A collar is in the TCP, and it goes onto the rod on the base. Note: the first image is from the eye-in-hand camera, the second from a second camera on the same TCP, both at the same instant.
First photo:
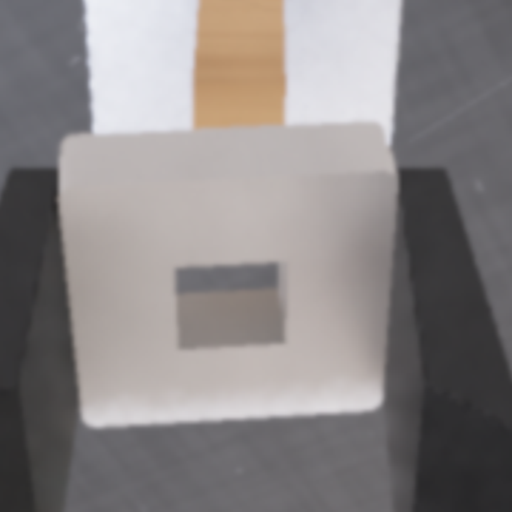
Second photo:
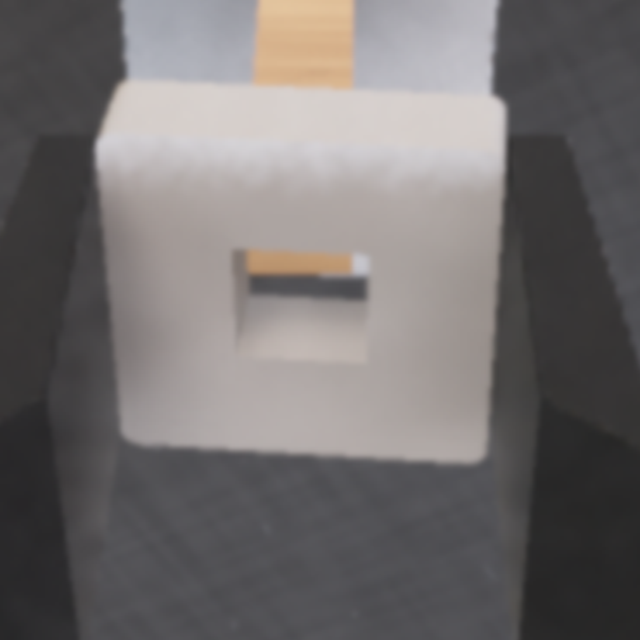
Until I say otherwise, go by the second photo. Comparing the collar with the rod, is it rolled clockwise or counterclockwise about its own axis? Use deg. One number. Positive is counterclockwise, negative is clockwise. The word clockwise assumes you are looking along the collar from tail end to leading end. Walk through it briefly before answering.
Across its leading end, its midline runs from [128, 237] to [496, 256]
Matched to the rod, that would run from [128, 235] to [496, 258]
So it's rolled about 1° counterclockwise
Answer: 1
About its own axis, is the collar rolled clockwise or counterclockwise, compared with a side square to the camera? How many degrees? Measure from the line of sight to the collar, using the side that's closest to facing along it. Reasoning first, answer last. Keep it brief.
Across its leading end, its midline runs from [128, 237] to [496, 256]
Square to the camera, that would run from [128, 215] to [492, 278]
So it's rolled about 8° counterclockwise
Answer: counterclockwise, 8°
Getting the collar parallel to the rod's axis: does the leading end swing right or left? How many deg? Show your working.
Leading end at [310, 246]
10 mm back along its center line: [296, 331]
If it were straight, that would be at [309, 336]
The difference has a component of 12.8 px left
At about 14.83 px/mm, that's 12.8 / 14.83 = 0.9 mm
Its tail end leans asin(0.9 / 10) = 5° that way, so its leading end points right
Answer: left, 5°
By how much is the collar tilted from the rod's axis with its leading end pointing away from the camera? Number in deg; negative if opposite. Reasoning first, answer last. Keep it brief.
Leading end at [310, 246]
10 mm back along its center line: [296, 331]
If it were straight, that would be at [309, 336]
The difference has a component of 4.6 px towards the camera
At about 11.34 px/mm, that's 4.6 / 11.34 = 0.4 mm
Its tail end leans asin(0.4 / 10) = 2° that way, so its leading end points away from the camera
Answer: 2
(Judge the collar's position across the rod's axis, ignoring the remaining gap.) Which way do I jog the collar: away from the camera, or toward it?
away
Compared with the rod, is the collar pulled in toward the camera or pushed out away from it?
Pulled in
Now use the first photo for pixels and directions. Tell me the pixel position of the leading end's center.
[225, 251]
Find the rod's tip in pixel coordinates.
[239, 125]
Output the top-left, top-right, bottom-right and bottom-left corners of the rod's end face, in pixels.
[191, 84], [286, 85], [284, 164], [192, 163]
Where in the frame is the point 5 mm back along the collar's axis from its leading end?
[229, 289]
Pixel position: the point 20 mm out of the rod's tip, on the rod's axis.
[236, 259]
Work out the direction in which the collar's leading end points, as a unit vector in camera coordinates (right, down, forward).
[-0.08, -0.63, 0.77]
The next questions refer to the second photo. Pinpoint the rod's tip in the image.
[299, 230]
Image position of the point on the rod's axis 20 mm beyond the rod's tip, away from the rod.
[294, 402]
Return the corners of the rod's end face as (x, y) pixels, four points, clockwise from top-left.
[245, 186], [354, 187], [352, 273], [247, 272]
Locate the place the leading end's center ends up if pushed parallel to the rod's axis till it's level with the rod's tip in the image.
[312, 164]
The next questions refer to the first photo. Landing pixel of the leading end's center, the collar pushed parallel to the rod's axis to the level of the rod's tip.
[228, 183]
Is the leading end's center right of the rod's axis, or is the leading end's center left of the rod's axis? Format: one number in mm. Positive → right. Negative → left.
-0.9
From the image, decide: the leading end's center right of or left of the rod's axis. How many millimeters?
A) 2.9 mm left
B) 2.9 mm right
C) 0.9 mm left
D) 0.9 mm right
C
